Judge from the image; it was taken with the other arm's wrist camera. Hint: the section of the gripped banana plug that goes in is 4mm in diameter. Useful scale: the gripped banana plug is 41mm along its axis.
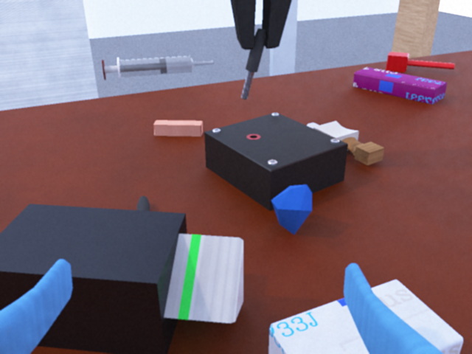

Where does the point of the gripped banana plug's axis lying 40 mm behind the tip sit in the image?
(261, 31)

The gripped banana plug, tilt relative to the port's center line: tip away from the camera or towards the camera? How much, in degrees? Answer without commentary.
away, 4°

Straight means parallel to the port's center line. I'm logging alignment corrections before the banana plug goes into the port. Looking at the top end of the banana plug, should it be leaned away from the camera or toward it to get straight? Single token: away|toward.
away

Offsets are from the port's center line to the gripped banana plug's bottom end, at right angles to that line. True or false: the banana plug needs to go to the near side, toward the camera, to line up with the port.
True

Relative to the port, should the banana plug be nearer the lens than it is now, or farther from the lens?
Nearer

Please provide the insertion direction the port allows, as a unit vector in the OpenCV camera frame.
[0.01, 0.88, 0.47]

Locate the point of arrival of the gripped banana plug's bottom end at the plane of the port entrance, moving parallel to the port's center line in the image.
(244, 133)

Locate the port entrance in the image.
(253, 136)

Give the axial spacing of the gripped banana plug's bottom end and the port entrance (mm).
22.5 mm

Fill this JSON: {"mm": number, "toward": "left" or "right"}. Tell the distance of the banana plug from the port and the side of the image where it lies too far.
{"mm": 5.8, "toward": "left"}

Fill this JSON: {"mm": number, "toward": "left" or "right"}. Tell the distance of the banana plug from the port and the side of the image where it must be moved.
{"mm": 5.8, "toward": "right"}
